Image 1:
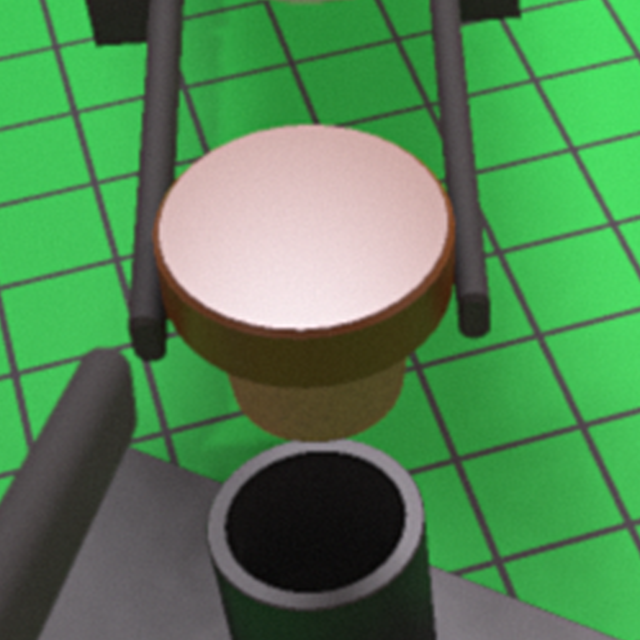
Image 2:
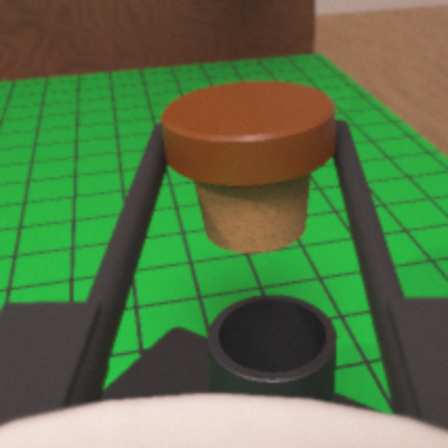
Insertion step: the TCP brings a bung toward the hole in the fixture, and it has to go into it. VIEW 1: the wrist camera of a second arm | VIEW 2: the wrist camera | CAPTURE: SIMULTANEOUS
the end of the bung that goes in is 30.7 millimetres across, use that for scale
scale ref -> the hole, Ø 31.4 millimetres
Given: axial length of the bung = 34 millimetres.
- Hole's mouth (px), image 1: (315, 519)
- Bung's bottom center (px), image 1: (318, 376)
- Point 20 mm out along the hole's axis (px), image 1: (302, 445)
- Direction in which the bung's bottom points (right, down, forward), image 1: [-0.01, 0.62, 0.78]
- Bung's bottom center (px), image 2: (255, 226)
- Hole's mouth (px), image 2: (272, 333)
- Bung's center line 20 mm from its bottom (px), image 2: (250, 157)
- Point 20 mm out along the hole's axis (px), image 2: (271, 276)
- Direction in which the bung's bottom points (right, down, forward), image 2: [0.06, 0.92, 0.39]
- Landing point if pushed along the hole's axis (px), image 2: (257, 333)
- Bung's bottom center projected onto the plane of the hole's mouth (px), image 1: (339, 517)
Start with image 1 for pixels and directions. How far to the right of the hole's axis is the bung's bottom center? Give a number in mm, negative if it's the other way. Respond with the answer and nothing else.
4.1
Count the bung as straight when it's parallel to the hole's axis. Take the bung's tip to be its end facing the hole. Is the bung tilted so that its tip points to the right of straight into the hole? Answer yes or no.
no
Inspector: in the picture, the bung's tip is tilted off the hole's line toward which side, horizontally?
Left
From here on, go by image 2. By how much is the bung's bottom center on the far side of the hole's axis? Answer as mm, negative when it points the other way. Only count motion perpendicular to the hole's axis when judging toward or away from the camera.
-0.1
